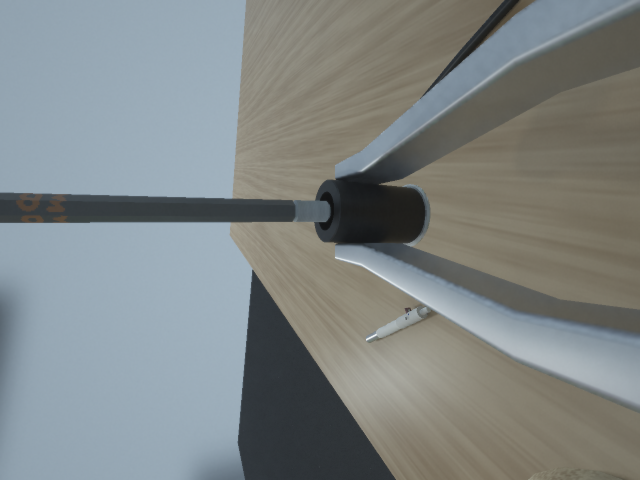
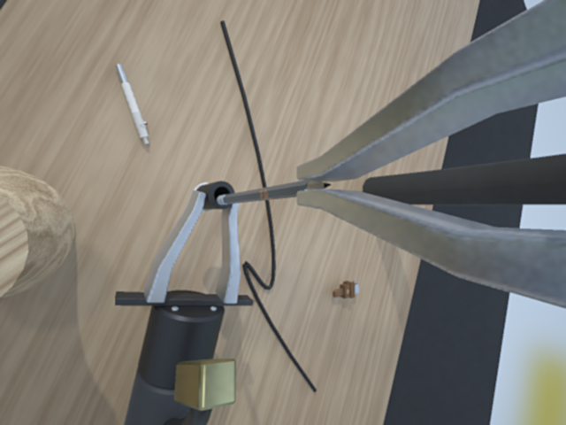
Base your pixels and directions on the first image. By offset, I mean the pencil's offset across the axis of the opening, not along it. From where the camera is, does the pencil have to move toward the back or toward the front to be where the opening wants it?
back
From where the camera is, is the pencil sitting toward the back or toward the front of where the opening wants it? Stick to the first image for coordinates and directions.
front
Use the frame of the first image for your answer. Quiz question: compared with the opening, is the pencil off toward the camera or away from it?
Toward it
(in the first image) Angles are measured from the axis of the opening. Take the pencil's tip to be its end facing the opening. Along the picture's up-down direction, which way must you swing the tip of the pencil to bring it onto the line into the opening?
Downward
